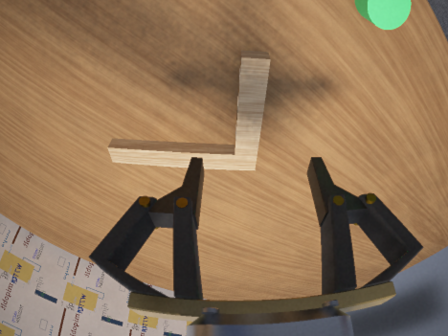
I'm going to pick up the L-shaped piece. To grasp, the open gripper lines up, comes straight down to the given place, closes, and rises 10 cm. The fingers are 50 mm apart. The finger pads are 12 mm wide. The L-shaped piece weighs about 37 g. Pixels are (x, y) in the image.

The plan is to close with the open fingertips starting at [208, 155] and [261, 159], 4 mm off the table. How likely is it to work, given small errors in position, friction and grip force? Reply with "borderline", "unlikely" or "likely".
unlikely
